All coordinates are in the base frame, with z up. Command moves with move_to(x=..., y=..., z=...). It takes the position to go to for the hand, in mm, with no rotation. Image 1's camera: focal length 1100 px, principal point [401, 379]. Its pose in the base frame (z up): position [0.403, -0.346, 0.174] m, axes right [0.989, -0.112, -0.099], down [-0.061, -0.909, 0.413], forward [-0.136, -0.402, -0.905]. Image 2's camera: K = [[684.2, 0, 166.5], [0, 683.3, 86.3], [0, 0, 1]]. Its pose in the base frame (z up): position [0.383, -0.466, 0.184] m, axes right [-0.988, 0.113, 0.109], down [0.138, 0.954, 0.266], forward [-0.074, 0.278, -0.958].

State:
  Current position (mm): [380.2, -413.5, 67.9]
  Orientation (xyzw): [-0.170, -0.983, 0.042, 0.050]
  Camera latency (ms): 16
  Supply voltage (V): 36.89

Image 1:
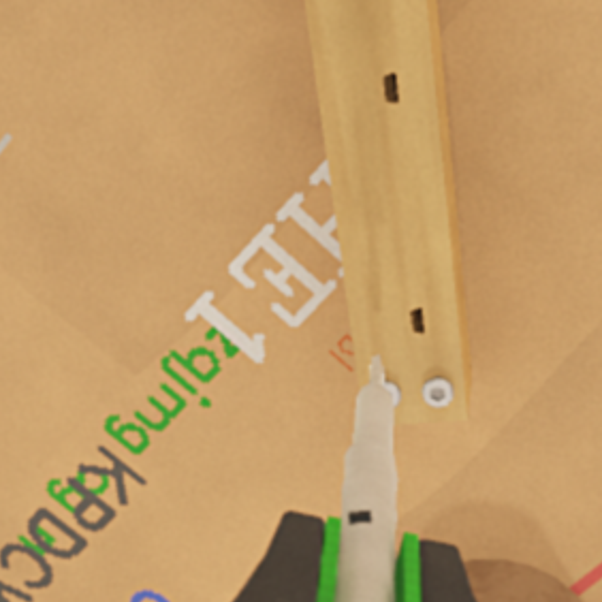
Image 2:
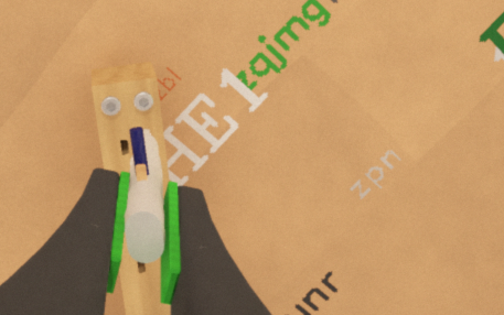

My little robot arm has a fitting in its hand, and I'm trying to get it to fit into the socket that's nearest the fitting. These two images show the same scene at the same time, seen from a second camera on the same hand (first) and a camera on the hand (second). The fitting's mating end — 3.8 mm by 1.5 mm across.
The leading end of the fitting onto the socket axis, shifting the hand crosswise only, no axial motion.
move_to(x=386.1, y=-409.2, z=67.9)
